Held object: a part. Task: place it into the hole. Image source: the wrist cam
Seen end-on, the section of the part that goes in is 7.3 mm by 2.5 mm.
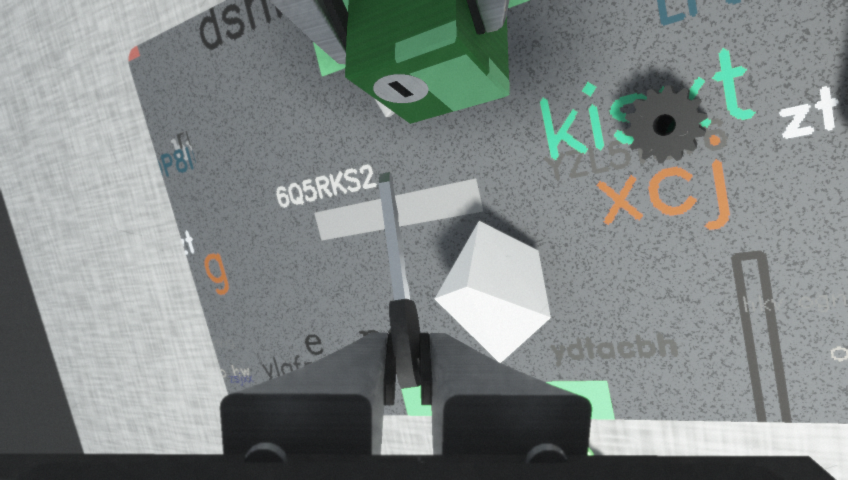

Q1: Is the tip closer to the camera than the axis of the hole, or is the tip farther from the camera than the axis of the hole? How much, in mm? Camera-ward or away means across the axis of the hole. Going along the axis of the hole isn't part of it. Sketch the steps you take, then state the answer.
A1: Tip at (385, 174), hole at (400, 89)
Gap along the axis ≈ 21.5 mm
Pushed straight in, it lands at (387, 91)
Its miss has a component of 2.9 px farther from the camera
Scale that way ≈ 2.12 px/mm
Offset = 2.9 / 2.12 = 1.4 mm
Answer: farther, 1.4 mm
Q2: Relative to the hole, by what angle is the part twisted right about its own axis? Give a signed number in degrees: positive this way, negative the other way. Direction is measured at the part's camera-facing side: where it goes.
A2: +24
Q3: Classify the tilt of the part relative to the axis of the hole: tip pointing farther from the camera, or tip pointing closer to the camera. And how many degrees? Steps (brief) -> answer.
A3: If it were straight, the part would be seen about 69° from end-on
It's seen about 72° from end-on
Its tail end leans 72 - 69 = 3° farther from the camera, so its tip points closer to the camera
Answer: closer, 3 deg
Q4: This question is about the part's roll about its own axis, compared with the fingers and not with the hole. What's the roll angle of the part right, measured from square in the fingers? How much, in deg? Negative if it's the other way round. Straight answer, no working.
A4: -9
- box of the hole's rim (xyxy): [387, 80, 414, 97]
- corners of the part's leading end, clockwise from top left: (379, 173), (389, 171), (391, 174), (381, 176)
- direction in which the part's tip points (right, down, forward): [-0.14, -0.97, 0.18]
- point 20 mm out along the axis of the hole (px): (399, 166)
